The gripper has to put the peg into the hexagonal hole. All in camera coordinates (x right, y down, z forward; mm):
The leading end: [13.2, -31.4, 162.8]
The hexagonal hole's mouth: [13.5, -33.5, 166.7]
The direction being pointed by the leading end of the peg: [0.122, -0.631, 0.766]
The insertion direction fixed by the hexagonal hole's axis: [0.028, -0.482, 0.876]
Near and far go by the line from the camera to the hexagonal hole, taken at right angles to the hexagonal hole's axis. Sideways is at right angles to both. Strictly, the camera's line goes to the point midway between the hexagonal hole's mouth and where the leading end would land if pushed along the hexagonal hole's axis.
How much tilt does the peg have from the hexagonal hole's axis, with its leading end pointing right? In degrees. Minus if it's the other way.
7

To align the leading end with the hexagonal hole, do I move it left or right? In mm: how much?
right, 0.1 mm

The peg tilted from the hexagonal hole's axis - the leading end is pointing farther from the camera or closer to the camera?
closer
